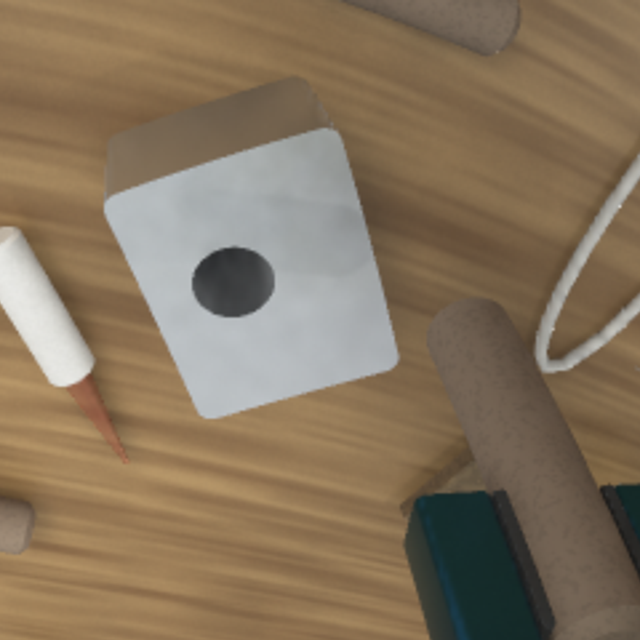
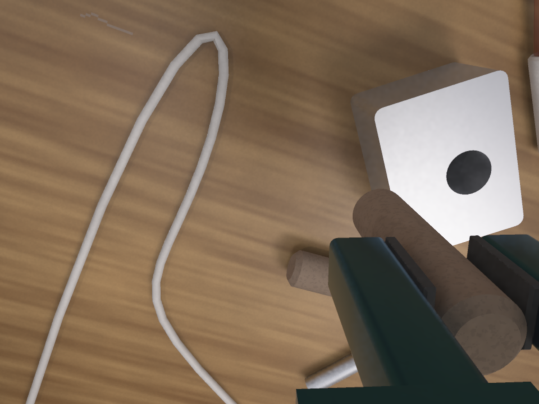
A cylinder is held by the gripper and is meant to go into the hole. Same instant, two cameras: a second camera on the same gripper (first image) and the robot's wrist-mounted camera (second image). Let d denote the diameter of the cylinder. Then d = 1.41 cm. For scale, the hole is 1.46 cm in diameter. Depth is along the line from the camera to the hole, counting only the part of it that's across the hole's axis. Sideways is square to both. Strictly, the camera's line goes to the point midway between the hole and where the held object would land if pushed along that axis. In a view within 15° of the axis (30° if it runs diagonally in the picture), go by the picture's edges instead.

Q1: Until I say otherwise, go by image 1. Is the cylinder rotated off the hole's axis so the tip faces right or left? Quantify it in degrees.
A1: Left, 1 deg
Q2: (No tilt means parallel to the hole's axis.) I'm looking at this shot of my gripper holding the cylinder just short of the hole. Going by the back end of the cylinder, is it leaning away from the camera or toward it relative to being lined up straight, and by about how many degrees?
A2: Away from the camera, 4°
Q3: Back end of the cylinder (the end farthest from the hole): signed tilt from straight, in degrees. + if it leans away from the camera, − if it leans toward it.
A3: 4°
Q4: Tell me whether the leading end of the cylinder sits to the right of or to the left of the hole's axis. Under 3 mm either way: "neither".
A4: Right
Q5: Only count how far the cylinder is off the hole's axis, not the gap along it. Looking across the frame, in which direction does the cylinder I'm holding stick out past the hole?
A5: To the right.
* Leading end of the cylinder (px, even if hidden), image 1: (464, 325)
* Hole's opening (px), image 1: (233, 283)
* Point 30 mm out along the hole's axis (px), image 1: (252, 384)
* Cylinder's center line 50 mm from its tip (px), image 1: (578, 577)
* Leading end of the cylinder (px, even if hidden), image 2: (377, 212)
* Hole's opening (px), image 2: (468, 172)
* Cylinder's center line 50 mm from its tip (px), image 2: (454, 305)
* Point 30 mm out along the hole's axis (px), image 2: (525, 208)
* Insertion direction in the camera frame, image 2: [-0.08, -0.36, 0.93]
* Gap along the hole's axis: 20.5 mm
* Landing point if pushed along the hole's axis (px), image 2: (357, 187)
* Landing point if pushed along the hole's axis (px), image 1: (430, 262)
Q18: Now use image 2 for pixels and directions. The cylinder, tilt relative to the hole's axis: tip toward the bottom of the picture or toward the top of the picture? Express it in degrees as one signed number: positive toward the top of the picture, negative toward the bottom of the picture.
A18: -4
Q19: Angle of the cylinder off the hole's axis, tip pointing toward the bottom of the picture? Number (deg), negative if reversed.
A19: 4
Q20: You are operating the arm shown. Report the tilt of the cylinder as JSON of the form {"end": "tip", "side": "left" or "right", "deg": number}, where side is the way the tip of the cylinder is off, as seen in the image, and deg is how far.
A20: {"end": "tip", "side": "right", "deg": 2}
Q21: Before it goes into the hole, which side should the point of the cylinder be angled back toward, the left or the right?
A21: It should be angled back toward the left.
